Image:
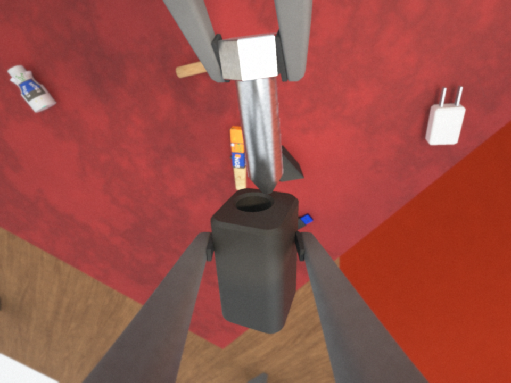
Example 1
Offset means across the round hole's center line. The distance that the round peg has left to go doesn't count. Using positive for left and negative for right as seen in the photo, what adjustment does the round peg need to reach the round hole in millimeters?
+7 mm

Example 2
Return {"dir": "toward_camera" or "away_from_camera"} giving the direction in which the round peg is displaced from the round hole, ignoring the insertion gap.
{"dir": "away_from_camera"}

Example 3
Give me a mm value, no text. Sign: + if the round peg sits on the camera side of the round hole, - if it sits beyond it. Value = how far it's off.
-5

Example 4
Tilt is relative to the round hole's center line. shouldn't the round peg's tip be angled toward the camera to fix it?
yes

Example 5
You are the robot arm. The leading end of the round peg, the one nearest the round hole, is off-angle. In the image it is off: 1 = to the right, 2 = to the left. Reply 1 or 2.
1

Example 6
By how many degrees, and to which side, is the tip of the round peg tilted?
4° to the right

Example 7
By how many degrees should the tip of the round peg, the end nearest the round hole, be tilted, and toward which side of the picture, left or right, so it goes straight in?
4° to the left
